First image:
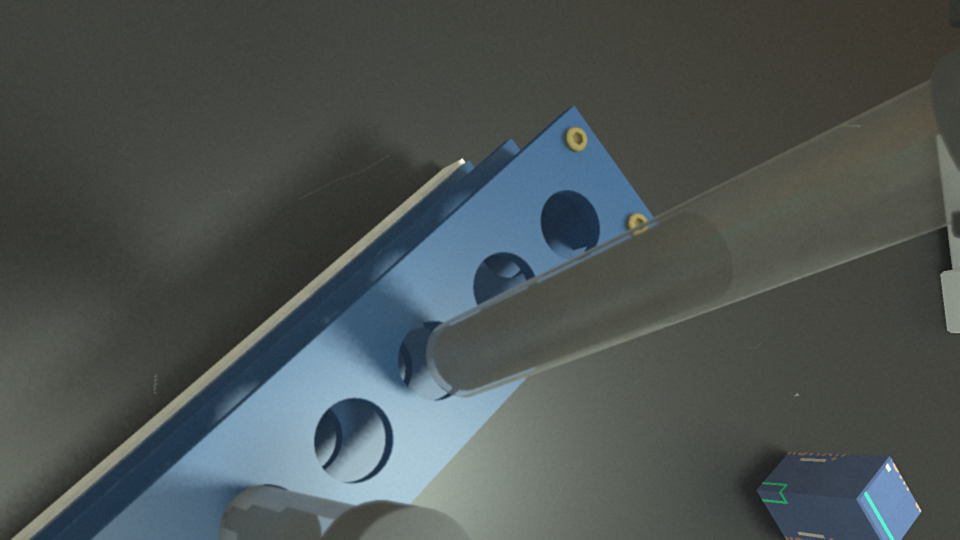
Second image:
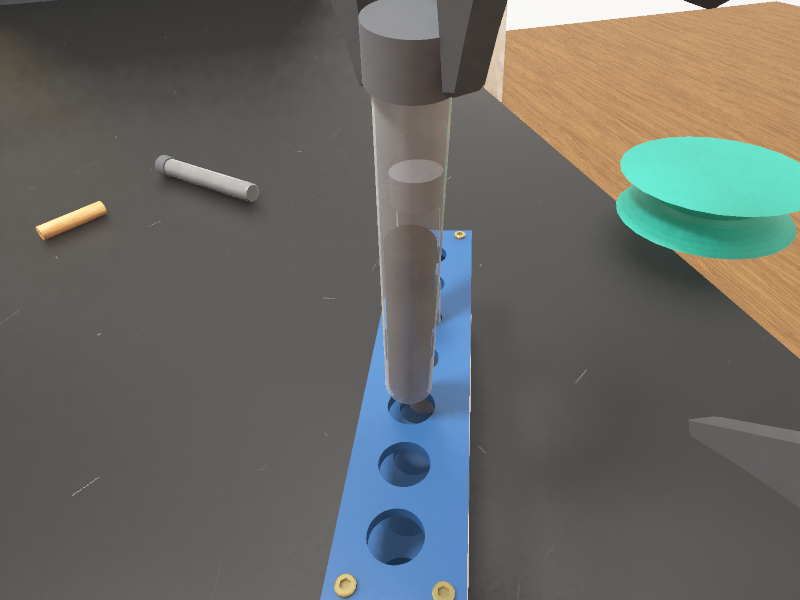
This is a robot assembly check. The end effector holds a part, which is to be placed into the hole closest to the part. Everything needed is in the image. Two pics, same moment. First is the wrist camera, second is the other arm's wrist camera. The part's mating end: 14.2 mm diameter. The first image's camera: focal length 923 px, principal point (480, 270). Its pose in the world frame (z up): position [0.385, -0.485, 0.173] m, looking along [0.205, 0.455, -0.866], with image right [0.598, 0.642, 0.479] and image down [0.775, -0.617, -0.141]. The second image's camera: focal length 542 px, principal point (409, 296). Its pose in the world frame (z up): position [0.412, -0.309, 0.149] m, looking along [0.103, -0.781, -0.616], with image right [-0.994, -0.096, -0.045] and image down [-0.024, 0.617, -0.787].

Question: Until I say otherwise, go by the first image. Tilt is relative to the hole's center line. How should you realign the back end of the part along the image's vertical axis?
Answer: Tilt it down
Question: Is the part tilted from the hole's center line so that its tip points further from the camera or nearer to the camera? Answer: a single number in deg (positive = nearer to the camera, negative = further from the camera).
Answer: 6
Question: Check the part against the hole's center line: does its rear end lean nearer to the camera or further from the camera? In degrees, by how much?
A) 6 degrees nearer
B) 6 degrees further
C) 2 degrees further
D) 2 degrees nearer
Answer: B
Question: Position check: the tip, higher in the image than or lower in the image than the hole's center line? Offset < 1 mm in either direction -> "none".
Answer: none
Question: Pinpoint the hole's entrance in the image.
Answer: (434, 360)
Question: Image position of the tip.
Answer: (457, 359)
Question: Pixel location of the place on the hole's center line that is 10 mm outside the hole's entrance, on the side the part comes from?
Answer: (459, 357)
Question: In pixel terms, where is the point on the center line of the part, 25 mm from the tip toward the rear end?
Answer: (540, 324)
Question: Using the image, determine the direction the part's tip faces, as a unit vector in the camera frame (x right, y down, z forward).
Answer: [-0.54, 0.30, 0.78]
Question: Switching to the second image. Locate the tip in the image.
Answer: (408, 385)
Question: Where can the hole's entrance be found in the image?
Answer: (411, 405)
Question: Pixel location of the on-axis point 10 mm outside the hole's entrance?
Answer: (409, 383)
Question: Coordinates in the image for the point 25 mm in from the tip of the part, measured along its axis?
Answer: (409, 336)
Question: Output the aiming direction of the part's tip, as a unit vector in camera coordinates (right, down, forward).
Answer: [-0.01, 0.66, 0.75]
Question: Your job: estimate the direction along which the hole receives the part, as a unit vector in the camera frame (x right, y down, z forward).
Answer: [0.05, 0.79, 0.62]
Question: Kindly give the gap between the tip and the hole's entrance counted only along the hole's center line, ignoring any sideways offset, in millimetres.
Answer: 9.1
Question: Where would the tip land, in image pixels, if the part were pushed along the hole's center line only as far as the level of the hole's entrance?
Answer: (410, 405)
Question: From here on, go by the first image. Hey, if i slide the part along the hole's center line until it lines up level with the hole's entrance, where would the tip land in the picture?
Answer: (435, 362)
